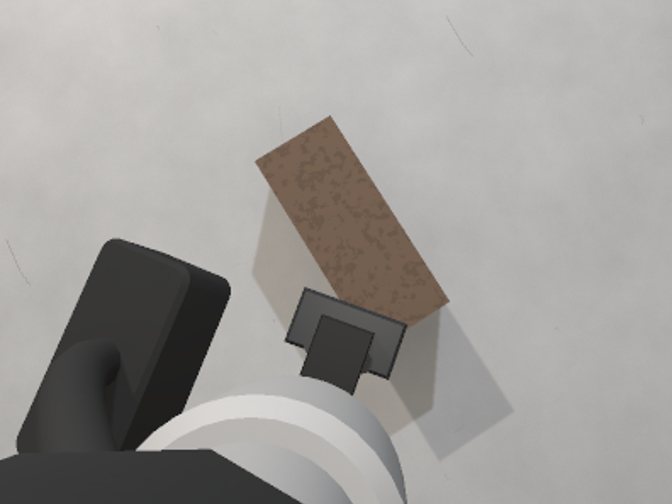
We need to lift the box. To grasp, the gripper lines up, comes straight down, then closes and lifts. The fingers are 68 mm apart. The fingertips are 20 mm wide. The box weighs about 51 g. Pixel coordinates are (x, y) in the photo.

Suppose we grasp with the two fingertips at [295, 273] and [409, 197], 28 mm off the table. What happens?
It's held firmly, and lifts cleanly.
